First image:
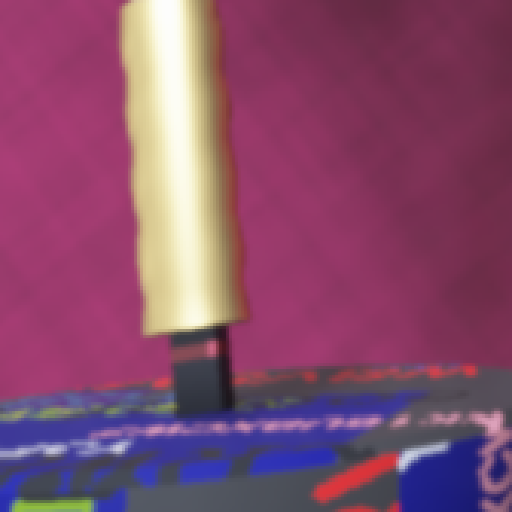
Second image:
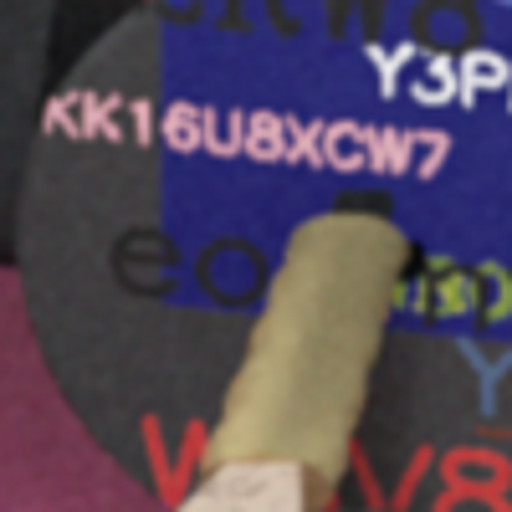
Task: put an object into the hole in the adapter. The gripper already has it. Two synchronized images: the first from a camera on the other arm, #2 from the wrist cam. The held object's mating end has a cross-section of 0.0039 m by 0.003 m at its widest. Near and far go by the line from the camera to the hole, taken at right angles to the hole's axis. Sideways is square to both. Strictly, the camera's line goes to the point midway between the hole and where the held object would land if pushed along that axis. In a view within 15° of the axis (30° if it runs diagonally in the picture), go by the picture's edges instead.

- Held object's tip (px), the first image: (205, 413)
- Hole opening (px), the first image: (203, 410)
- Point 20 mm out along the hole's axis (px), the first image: (206, 145)
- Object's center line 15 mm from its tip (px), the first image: (187, 206)
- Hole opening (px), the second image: (394, 256)
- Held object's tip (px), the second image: (365, 202)
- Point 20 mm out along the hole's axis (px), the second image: (294, 412)
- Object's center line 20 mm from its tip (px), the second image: (305, 374)
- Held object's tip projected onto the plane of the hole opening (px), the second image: (366, 199)
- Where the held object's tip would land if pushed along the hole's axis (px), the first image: (205, 419)
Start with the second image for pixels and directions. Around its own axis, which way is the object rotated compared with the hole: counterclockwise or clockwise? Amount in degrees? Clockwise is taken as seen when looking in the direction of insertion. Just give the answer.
3 degrees counterclockwise
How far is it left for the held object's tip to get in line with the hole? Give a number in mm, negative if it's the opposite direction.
-3.7
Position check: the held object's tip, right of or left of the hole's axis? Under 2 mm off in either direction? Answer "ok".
Left
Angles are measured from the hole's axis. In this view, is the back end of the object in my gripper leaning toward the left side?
No
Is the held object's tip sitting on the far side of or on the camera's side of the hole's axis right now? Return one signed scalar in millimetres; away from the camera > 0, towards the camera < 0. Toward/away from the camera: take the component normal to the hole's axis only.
-2.6
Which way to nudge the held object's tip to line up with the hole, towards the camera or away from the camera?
Away
